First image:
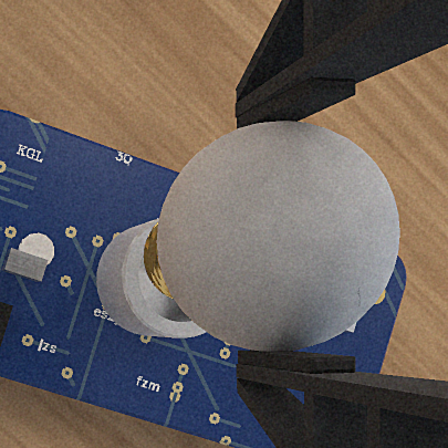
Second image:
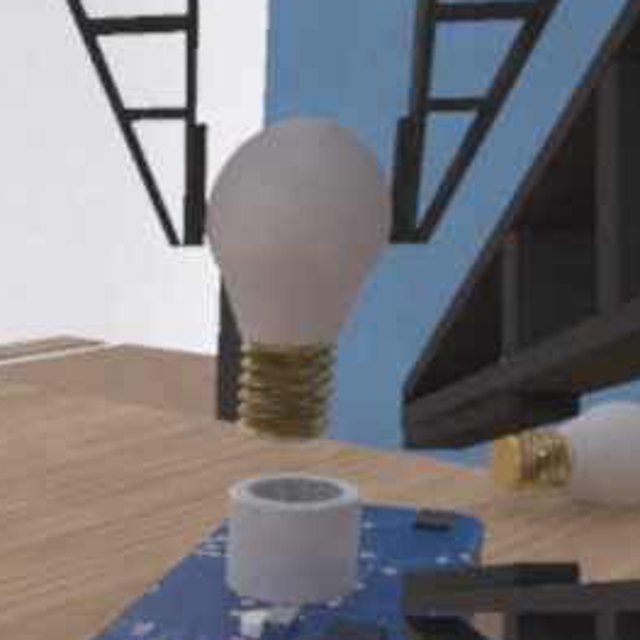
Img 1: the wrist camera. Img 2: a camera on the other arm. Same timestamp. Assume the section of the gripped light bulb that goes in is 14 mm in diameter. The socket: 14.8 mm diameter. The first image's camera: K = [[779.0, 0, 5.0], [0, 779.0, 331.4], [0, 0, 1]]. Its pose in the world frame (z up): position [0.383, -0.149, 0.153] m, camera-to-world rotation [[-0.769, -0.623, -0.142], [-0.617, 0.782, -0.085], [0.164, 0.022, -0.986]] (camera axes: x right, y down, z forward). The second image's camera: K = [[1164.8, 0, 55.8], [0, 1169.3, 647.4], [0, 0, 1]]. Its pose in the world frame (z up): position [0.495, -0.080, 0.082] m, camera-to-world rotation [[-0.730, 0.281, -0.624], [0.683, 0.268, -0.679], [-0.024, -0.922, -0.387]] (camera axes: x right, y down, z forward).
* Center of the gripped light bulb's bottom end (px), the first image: (187, 256)
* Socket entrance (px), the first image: (182, 276)
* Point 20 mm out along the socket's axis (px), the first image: (239, 269)
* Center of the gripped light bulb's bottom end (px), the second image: (283, 429)
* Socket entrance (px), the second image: (295, 489)
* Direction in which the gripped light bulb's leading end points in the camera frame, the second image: [0.03, 0.89, 0.46]
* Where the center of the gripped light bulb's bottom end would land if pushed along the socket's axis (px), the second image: (280, 495)
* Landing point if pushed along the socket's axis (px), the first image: (162, 260)
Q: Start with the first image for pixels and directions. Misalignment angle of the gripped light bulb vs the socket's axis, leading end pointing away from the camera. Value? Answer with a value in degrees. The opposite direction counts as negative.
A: 5
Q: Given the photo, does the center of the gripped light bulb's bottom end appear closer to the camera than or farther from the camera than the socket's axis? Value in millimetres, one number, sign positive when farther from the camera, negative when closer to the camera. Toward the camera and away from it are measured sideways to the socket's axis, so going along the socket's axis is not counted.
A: -3.0
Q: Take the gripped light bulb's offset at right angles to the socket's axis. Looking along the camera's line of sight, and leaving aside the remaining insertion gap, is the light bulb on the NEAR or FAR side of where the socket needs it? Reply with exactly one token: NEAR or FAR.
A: NEAR
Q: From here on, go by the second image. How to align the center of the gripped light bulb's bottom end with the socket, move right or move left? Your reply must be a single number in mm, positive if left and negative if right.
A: -2.2
